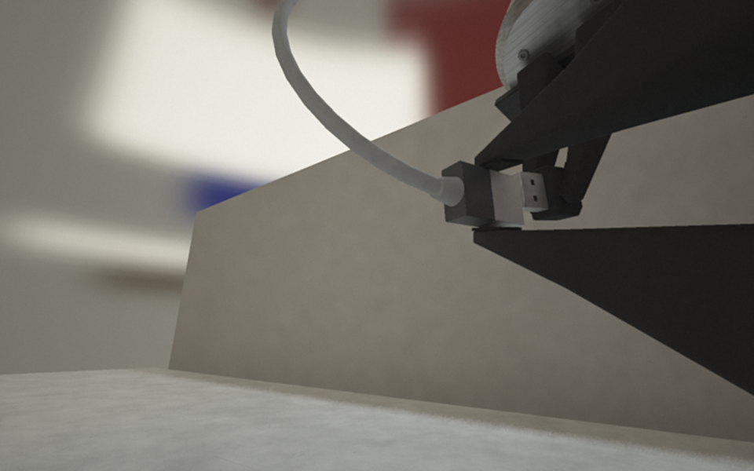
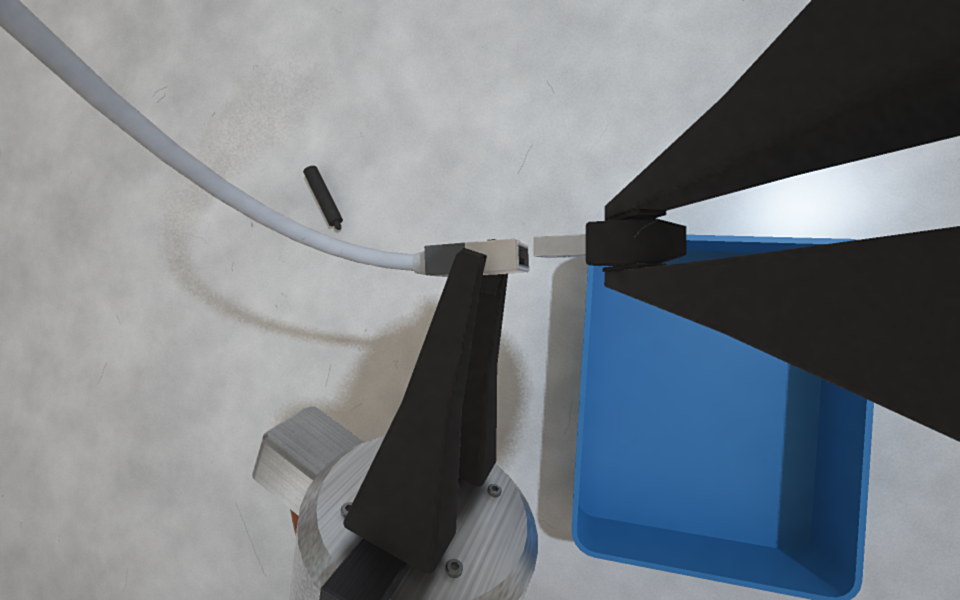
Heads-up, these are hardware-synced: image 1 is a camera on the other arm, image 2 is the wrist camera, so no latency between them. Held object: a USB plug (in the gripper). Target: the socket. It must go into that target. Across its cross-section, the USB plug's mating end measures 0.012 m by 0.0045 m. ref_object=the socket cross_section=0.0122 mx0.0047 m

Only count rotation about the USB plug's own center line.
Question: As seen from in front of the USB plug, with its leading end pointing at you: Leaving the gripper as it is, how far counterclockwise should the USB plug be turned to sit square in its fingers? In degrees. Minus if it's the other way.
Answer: 2.6
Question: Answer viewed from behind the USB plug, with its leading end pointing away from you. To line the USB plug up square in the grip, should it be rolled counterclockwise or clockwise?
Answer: clockwise
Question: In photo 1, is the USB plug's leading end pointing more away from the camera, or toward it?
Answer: toward
